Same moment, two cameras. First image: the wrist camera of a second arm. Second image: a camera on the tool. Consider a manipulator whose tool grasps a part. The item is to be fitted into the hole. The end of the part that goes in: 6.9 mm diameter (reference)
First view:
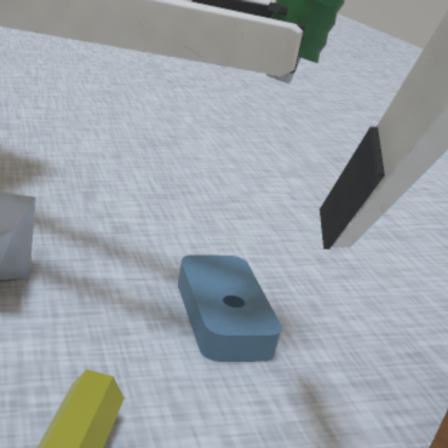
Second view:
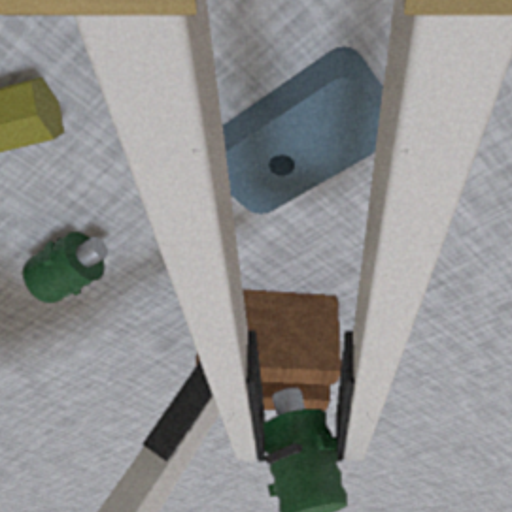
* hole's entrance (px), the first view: [233, 301]
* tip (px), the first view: [277, 79]
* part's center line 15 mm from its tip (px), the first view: [301, 21]
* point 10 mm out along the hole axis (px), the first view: [239, 274]
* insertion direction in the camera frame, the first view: [-0.09, 0.84, 0.54]
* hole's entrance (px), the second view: [281, 165]
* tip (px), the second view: [286, 394]
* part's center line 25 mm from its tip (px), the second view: [311, 495]
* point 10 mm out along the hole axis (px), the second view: [282, 194]
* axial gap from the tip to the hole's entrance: 70.0 mm
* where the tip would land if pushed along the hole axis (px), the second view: [282, 162]
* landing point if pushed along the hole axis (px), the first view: [231, 300]
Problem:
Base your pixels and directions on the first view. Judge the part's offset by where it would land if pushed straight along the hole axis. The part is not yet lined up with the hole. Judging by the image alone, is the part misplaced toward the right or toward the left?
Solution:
Toward the left
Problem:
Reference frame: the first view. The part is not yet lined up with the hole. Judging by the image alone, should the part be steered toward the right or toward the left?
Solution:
Toward the right
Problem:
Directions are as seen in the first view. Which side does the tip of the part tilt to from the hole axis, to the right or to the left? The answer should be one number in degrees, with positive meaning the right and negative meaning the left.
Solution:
-11.0
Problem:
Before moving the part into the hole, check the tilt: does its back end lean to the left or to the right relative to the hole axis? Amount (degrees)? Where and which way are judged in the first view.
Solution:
right, 11.0 deg
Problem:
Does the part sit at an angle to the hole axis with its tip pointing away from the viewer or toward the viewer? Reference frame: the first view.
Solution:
toward
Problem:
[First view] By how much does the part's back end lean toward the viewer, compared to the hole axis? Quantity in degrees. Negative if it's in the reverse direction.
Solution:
-9.7
